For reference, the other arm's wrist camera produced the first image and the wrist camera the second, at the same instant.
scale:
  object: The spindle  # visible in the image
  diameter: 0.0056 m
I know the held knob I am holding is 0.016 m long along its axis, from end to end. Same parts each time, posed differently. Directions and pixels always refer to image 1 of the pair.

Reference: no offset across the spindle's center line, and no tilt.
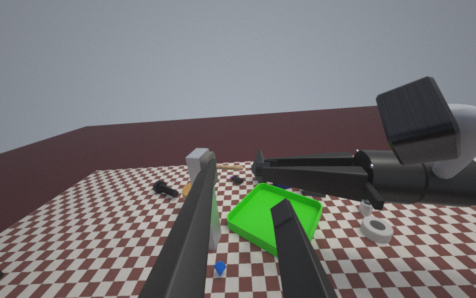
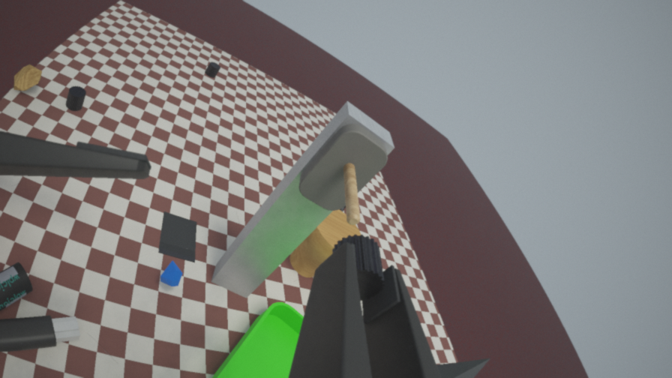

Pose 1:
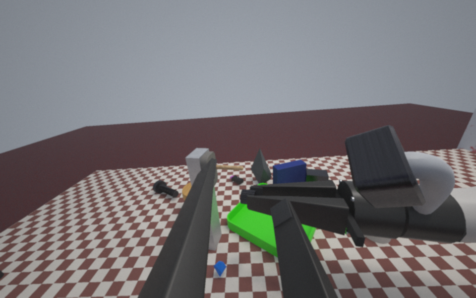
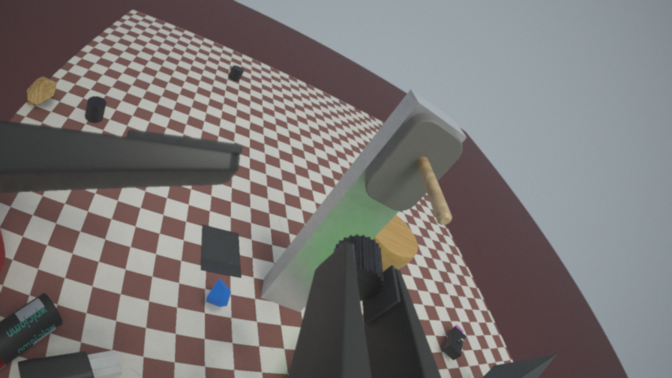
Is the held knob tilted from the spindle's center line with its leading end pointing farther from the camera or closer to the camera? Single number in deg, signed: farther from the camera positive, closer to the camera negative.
2

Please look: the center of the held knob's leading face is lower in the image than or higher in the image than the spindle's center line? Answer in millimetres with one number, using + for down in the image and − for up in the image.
33.7
